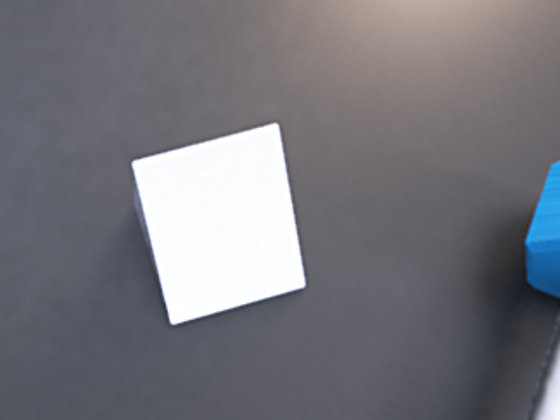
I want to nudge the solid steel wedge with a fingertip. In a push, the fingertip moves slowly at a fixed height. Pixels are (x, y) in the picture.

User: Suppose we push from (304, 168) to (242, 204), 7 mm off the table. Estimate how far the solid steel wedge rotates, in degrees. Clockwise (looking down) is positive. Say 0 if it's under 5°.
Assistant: 0
